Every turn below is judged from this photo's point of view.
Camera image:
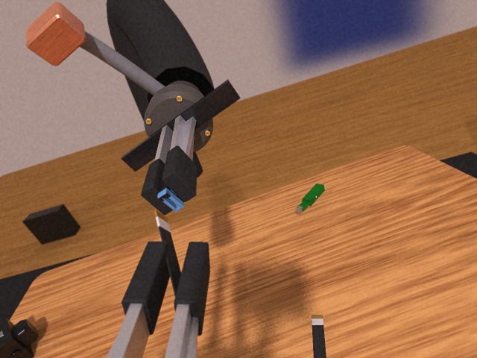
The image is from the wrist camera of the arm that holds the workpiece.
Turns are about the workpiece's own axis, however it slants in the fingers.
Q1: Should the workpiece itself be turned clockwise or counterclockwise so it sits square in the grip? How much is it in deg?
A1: 22 deg clockwise
